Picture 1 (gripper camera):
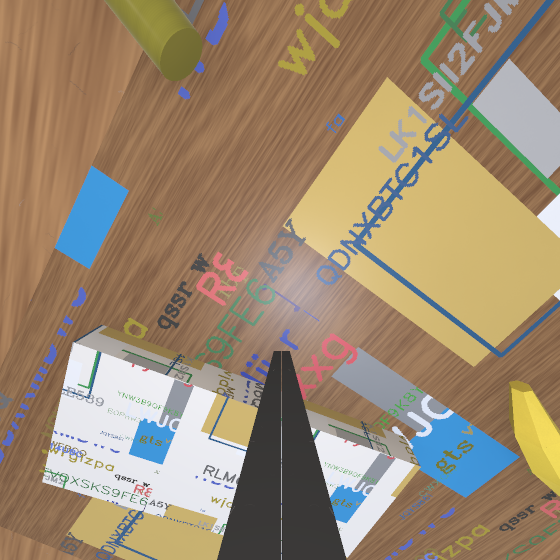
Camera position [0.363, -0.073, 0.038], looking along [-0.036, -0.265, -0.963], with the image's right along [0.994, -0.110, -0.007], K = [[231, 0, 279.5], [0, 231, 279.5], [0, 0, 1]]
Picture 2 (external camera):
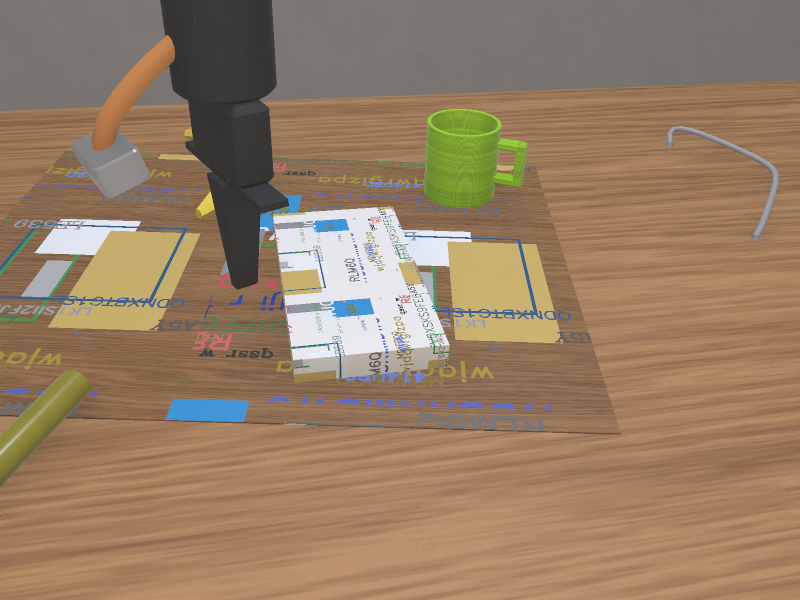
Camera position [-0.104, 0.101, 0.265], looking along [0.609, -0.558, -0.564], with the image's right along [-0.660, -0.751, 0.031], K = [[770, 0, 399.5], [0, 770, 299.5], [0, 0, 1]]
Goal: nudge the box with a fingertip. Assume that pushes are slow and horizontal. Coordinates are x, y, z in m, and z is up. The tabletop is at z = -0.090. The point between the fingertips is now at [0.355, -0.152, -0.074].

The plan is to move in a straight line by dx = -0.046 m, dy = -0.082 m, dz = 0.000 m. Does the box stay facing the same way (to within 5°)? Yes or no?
Yes

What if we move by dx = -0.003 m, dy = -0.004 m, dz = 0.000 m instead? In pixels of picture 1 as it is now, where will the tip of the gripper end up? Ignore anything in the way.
[277, 370]

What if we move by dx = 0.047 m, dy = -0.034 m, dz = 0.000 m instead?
[366, 406]
